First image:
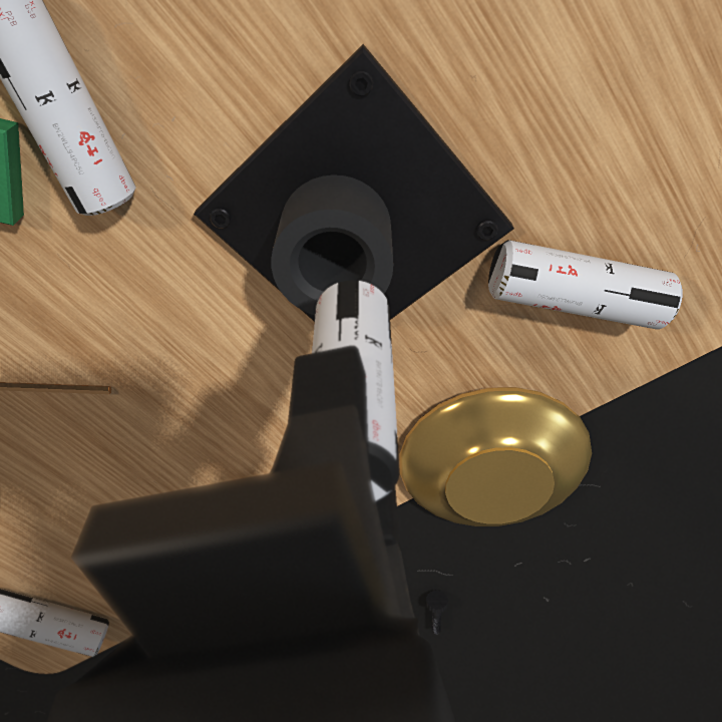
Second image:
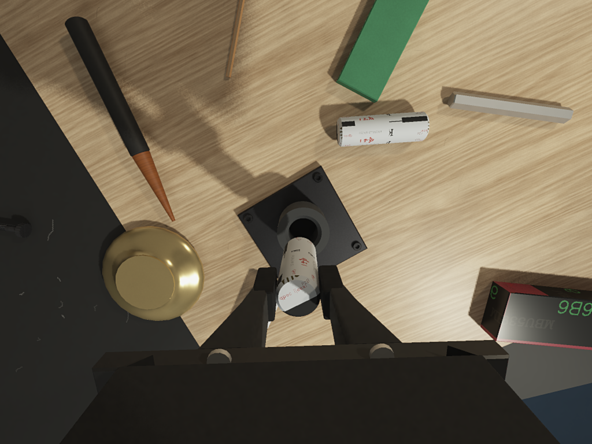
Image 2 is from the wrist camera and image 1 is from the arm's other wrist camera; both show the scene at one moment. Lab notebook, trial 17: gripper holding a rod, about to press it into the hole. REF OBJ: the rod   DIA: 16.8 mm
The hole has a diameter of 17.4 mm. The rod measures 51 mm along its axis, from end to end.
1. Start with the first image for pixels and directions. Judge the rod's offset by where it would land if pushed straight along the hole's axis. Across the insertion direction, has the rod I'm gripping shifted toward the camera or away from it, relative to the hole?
It has shifted away from the camera.
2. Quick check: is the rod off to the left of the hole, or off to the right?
It's off to the right.
